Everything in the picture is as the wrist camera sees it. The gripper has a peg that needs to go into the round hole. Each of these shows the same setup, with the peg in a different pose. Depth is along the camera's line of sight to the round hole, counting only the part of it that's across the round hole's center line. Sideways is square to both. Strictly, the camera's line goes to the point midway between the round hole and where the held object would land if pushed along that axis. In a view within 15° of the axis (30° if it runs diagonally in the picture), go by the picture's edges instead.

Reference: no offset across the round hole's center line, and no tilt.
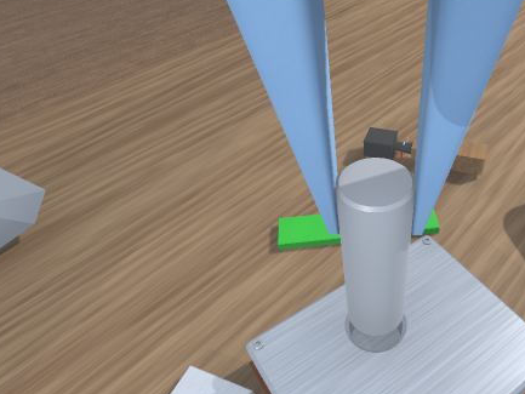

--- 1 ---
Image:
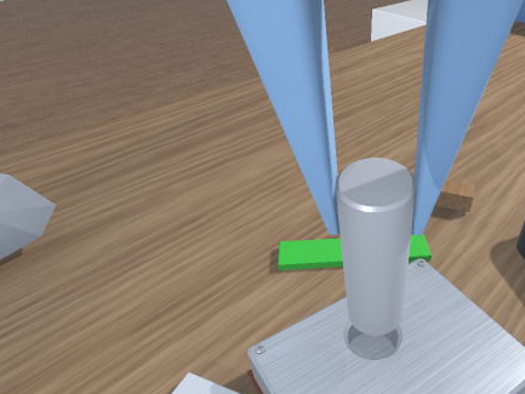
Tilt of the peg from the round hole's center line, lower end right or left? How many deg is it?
3° right

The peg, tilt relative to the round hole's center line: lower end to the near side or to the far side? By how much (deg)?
8° to the far side

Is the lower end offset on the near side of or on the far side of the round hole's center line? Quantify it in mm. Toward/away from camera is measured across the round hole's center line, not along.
4.3 mm to the near side

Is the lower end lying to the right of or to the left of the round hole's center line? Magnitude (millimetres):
0.3 mm right

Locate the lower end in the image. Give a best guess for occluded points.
(375, 311)

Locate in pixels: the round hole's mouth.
(373, 333)

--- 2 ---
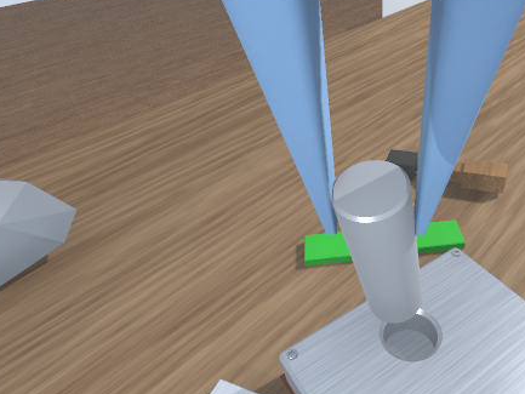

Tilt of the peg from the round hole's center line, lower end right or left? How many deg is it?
6° right

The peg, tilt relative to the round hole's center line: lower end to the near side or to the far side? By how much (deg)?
12° to the far side

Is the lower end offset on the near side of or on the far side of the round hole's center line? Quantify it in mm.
9.6 mm to the far side

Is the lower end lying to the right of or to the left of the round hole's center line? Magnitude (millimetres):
7.9 mm left

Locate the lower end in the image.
(395, 298)

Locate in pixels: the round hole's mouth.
(410, 332)

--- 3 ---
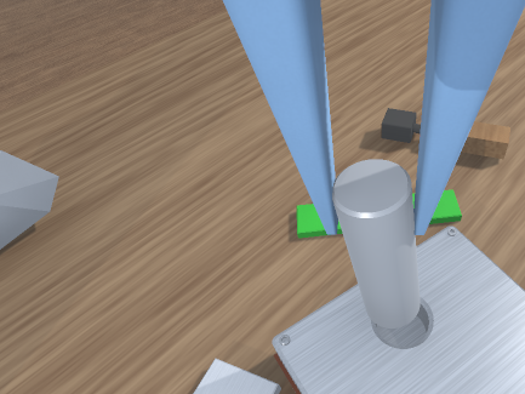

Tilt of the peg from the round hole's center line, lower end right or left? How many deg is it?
7° right

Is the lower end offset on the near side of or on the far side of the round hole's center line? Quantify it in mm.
3.2 mm to the far side

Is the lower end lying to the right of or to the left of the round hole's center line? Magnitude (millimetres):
4.9 mm left

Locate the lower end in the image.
(392, 304)

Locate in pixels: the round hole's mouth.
(402, 318)

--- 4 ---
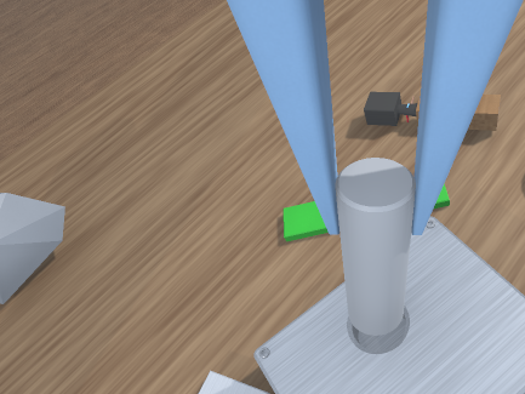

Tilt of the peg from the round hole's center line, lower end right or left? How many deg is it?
12° left

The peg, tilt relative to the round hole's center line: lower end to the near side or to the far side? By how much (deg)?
4° to the near side

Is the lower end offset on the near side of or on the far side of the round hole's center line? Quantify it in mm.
2.8 mm to the far side

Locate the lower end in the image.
(375, 311)

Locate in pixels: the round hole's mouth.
(377, 322)

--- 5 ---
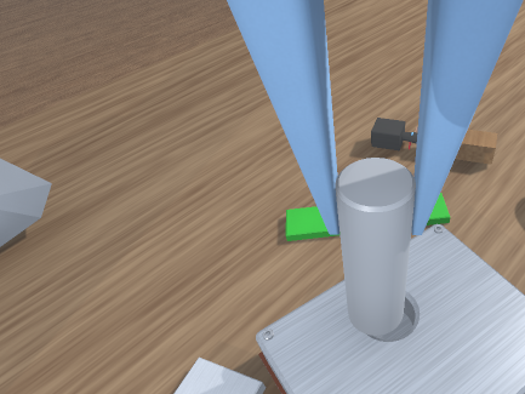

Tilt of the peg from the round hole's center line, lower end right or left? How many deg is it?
1° left

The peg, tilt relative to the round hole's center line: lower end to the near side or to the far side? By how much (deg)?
0°

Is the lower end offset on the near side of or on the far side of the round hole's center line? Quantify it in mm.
1.5 mm to the near side

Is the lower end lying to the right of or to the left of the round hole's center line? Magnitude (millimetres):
5.6 mm left

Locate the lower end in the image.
(375, 311)

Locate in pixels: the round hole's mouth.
(387, 312)

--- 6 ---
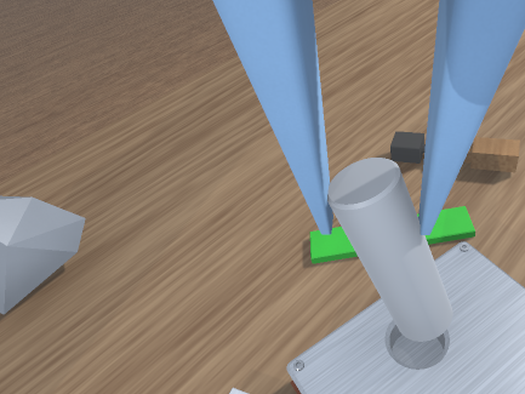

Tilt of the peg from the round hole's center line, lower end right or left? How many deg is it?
14° right

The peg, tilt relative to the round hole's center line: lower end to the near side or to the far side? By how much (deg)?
5° to the near side

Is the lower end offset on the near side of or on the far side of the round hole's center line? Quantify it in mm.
3.6 mm to the far side

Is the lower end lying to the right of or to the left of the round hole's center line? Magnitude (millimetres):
3.8 mm right

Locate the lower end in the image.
(424, 317)

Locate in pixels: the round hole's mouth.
(417, 338)
